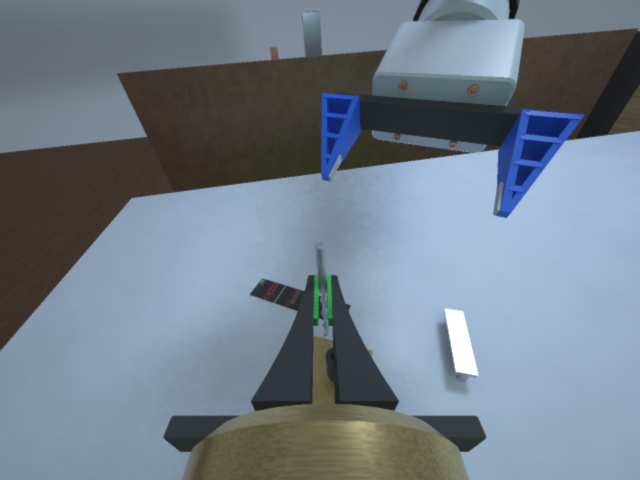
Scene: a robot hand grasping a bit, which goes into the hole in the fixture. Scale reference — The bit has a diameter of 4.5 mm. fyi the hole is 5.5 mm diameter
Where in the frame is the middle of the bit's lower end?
[326, 334]
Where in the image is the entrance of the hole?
[334, 356]
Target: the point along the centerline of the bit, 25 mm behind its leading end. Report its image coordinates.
[324, 308]
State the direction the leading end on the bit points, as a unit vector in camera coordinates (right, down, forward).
[0.06, 0.81, 0.58]
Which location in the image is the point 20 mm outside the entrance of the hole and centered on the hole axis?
[333, 340]
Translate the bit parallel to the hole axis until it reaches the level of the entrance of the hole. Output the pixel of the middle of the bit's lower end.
[327, 345]
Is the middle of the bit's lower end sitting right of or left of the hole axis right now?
left
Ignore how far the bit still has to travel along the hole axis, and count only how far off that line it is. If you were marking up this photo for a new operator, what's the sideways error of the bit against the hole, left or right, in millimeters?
Left, 4 mm
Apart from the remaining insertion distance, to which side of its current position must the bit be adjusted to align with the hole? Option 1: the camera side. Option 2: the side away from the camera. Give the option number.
1
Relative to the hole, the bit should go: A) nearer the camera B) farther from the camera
A
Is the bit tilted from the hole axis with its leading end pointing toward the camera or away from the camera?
toward
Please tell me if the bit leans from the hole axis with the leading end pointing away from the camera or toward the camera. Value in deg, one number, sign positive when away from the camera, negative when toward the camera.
-3.7
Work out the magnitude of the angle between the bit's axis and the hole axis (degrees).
3.7
